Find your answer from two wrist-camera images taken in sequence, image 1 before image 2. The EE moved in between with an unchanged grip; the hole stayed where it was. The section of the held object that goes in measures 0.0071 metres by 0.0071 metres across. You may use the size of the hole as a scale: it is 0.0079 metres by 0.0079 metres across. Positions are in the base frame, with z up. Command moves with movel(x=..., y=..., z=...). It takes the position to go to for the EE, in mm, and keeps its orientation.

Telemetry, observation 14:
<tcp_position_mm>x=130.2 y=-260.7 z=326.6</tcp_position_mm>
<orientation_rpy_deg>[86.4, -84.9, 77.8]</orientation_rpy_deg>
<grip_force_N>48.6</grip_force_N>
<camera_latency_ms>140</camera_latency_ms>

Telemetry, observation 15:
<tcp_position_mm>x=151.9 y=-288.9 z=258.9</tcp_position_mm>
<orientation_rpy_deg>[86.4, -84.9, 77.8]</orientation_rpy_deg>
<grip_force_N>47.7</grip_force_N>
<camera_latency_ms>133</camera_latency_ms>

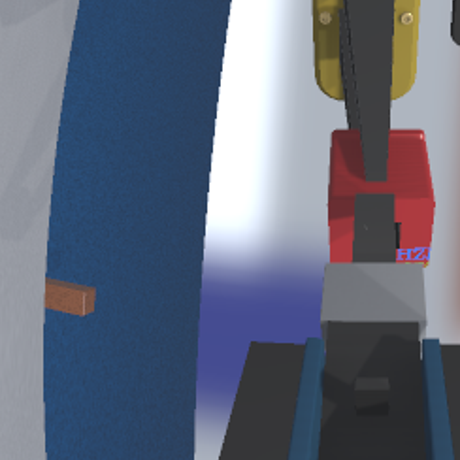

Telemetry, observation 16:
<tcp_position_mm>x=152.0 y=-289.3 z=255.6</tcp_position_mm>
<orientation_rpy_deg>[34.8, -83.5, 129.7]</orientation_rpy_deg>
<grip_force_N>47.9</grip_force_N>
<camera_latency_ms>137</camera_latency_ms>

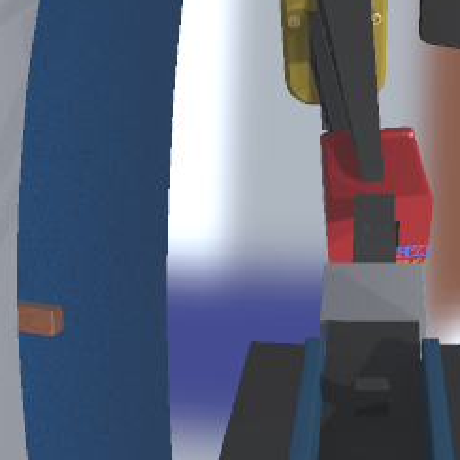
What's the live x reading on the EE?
152.0
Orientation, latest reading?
[34.8, -83.5, 129.7]
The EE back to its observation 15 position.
movel(x=151.9, y=-288.9, z=258.9)
